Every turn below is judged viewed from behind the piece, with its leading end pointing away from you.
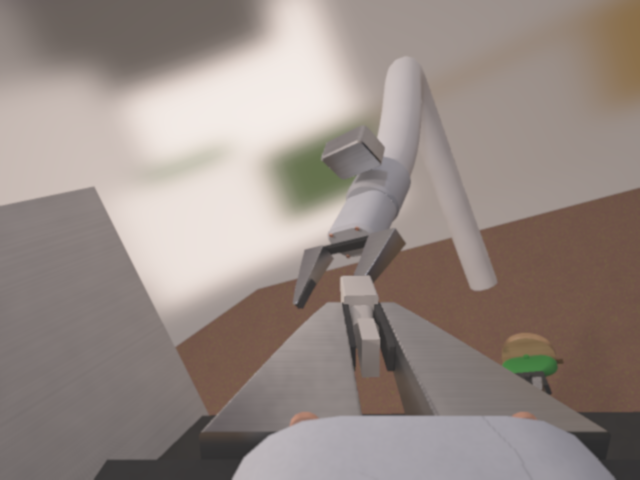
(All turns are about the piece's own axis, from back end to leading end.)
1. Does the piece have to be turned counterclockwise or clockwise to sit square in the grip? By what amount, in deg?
clockwise, 1°
